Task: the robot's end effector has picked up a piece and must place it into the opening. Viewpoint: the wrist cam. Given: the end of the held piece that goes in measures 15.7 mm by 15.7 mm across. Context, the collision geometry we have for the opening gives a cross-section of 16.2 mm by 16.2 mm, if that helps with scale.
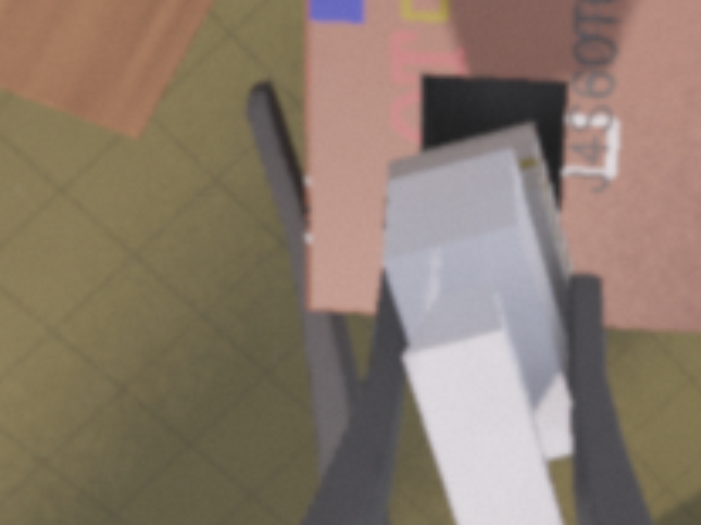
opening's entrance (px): (492, 144)
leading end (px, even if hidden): (480, 206)
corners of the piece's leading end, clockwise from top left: (393, 161), (529, 124), (565, 250), (432, 285)
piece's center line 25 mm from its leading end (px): (483, 303)
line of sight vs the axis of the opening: 26 degrees
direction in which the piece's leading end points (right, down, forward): [0.00, -0.36, 0.93]
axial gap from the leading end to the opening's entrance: 17.7 mm
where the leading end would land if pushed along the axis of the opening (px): (490, 135)
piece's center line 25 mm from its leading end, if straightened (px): (463, 324)
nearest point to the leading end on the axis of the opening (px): (482, 215)

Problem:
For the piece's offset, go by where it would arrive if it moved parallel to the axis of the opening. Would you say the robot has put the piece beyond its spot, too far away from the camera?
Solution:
No

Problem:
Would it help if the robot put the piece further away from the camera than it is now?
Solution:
Yes

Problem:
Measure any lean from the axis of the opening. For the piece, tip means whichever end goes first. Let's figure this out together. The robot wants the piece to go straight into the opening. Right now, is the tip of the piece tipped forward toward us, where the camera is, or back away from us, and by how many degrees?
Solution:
Back away from us, 6 degrees.

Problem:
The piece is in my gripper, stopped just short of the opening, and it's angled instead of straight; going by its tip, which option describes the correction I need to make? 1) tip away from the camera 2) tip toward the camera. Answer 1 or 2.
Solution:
2

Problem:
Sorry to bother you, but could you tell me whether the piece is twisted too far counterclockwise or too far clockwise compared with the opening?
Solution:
Counterclockwise

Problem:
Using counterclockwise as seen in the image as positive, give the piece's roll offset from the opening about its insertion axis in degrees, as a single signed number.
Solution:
18

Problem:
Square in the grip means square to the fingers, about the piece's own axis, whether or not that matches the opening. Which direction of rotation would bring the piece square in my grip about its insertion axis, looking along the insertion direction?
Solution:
Clockwise

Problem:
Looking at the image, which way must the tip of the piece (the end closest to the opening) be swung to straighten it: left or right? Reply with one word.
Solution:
right

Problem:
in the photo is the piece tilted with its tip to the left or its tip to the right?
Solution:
left
